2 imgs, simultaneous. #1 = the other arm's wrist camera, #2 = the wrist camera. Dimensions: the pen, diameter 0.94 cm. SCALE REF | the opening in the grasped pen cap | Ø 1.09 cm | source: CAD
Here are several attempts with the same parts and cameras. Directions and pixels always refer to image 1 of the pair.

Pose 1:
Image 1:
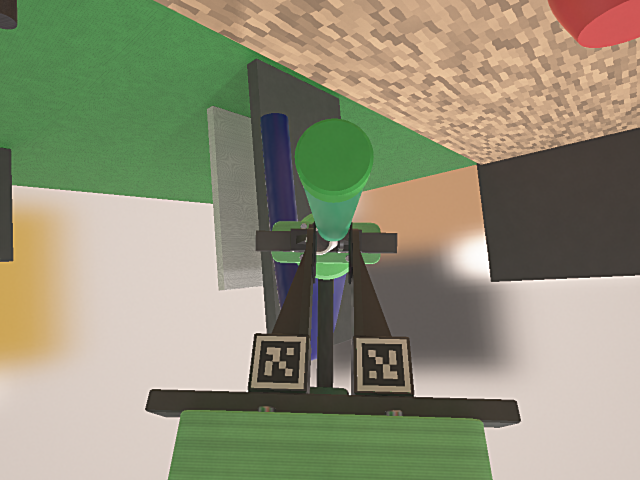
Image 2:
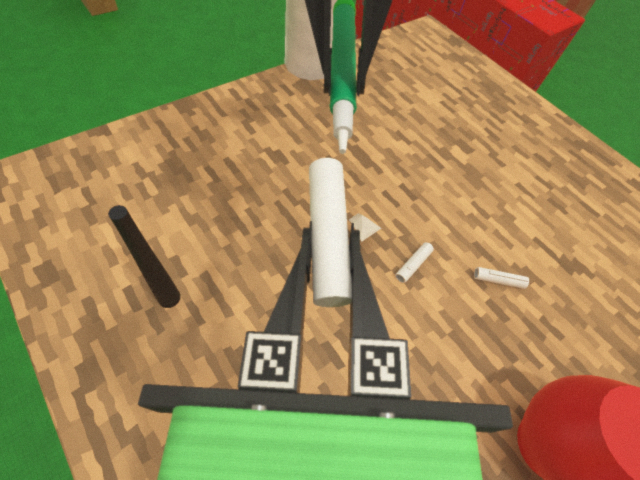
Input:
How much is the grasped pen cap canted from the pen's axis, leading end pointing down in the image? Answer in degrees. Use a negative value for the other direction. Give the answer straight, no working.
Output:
7

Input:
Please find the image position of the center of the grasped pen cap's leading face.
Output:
[319, 241]

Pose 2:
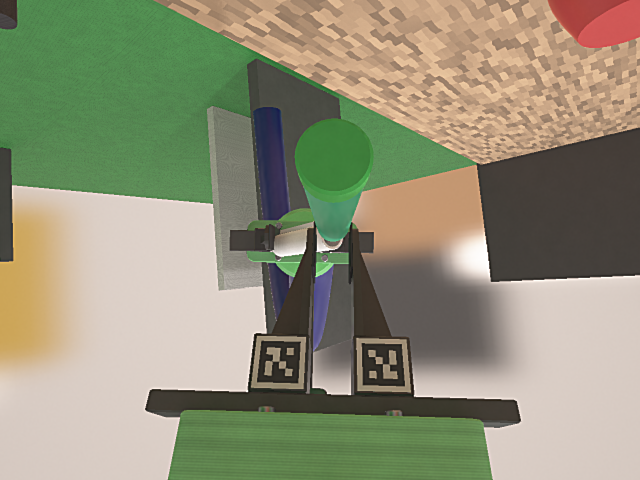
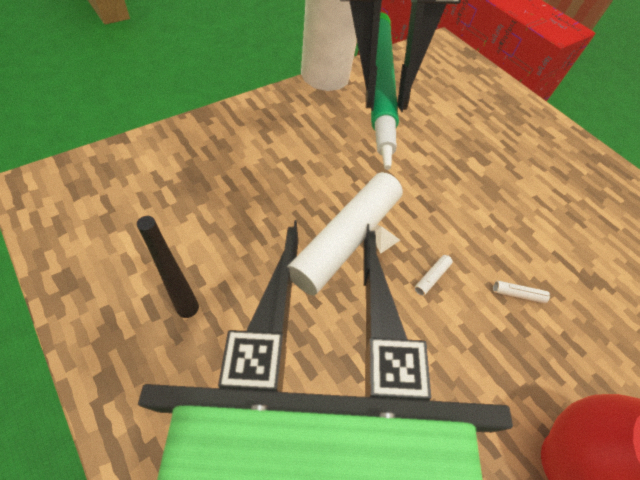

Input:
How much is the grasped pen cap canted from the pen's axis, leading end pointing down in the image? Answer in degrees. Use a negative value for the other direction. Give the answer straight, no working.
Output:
-1

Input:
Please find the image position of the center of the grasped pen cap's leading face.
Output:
[332, 235]

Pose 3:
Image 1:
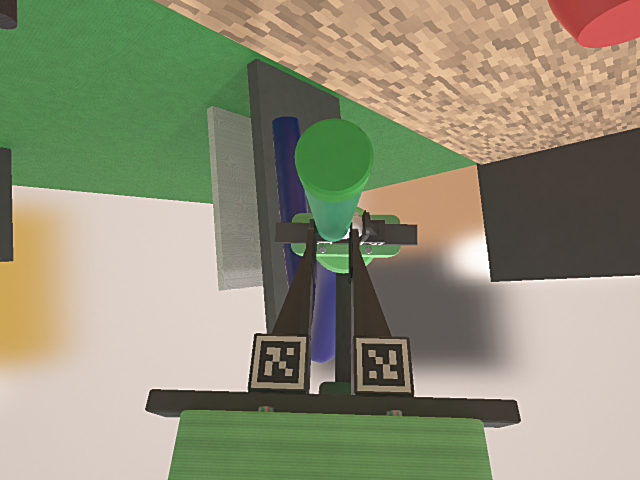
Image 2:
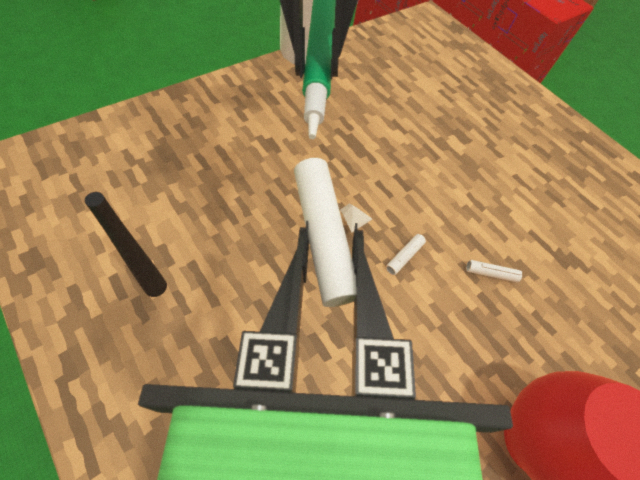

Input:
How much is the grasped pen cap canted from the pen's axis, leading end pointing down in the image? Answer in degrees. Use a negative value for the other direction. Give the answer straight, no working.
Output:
7

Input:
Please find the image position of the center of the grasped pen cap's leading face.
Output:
[333, 226]
